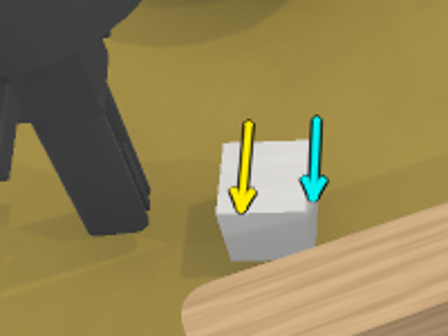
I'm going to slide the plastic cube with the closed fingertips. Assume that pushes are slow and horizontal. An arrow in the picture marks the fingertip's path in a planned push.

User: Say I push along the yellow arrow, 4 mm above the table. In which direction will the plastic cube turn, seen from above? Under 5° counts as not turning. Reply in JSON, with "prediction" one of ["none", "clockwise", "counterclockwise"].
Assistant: {"prediction": "counterclockwise"}
